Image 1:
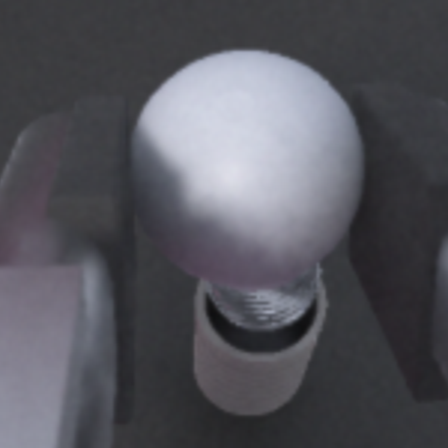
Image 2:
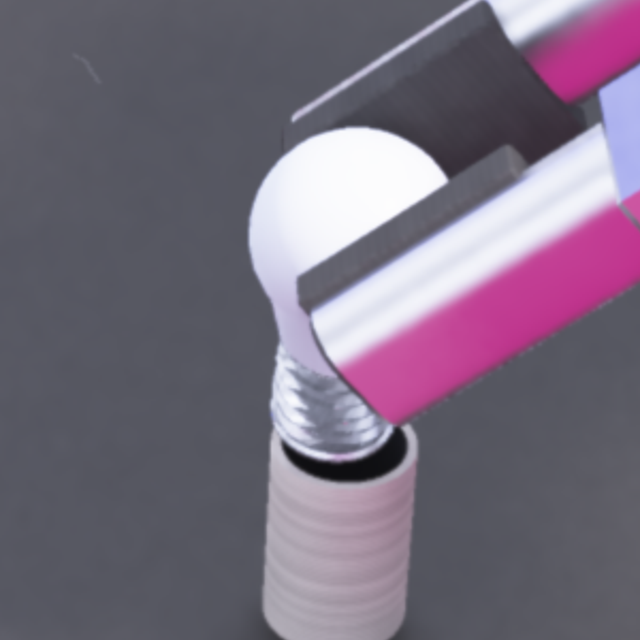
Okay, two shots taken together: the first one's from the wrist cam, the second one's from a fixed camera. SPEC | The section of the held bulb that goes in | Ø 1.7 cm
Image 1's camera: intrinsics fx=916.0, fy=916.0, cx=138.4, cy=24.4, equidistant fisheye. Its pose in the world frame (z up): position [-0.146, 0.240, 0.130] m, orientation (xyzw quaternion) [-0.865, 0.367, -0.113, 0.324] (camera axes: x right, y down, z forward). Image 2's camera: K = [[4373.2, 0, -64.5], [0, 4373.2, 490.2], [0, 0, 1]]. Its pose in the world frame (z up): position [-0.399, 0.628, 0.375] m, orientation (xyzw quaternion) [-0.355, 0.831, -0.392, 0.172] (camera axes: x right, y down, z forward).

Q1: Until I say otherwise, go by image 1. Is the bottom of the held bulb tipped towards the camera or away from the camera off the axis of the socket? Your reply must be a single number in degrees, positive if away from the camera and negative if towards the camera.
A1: +4

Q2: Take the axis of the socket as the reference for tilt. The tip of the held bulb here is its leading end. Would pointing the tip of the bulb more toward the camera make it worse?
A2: No

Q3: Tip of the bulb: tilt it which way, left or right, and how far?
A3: 7° to the left

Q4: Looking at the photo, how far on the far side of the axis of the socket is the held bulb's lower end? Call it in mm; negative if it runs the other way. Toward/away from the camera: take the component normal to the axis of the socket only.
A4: +1.9

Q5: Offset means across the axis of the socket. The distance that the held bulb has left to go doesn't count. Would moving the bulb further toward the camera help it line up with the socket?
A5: Yes

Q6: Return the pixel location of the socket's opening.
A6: (261, 300)

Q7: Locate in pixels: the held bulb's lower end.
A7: (263, 279)

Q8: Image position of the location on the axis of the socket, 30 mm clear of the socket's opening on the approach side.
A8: (279, 207)

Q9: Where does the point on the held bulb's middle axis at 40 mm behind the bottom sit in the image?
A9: (242, 147)

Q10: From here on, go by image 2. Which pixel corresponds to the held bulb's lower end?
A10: (331, 420)

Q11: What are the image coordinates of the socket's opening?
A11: (344, 443)

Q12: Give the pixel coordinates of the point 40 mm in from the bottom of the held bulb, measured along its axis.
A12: (359, 206)

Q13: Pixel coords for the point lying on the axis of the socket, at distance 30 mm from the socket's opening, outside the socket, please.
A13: (355, 265)

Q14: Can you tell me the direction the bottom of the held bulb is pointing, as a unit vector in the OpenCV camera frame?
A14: [-0.02, 0.68, 0.73]

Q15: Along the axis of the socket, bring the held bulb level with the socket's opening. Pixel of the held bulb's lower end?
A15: (330, 441)

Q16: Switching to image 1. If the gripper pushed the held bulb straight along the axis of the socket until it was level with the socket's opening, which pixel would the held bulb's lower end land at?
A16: (262, 289)

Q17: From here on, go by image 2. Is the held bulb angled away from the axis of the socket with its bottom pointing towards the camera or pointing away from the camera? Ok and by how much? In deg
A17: away, 8°

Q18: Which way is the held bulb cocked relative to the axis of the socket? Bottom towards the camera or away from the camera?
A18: away
